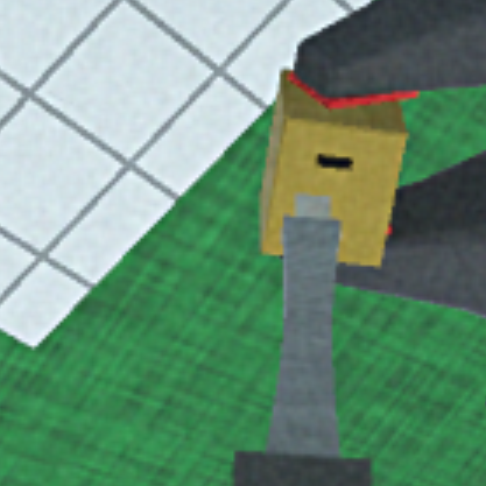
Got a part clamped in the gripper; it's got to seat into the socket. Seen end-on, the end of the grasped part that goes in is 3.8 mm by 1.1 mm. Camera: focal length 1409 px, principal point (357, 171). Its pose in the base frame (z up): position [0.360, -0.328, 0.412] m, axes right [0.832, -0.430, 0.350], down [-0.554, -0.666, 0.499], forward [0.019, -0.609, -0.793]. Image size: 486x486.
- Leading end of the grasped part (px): (312, 199)
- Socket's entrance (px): (334, 162)
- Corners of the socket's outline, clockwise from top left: (317, 154), (353, 158), (351, 170), (315, 166)
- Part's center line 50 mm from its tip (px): (302, 465)
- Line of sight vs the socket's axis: 26°
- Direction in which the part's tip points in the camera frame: [-0.01, -0.41, 0.91]
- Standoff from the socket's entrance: 11.1 mm
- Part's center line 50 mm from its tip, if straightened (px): (335, 482)
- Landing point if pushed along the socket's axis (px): (309, 156)
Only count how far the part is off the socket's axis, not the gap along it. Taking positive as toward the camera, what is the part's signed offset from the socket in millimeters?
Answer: +1.1 mm
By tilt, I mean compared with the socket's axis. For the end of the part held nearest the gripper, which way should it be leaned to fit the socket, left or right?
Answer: right
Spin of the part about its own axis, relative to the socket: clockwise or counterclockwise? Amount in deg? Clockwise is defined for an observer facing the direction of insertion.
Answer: Hard to tell from this view: probably between 10° clockwise and 19° counterclockwise. A closer look or another angle would help.
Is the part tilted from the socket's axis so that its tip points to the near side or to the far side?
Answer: Far side
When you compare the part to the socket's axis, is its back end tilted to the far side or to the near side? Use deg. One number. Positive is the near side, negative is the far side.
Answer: 2
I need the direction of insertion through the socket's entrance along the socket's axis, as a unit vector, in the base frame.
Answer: [0.21, -0.22, -0.95]
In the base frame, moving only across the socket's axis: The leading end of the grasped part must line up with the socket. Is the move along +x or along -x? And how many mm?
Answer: +x, 2.1 mm
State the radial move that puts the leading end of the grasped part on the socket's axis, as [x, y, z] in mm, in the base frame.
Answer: [2.1, -2.1, 0.9]
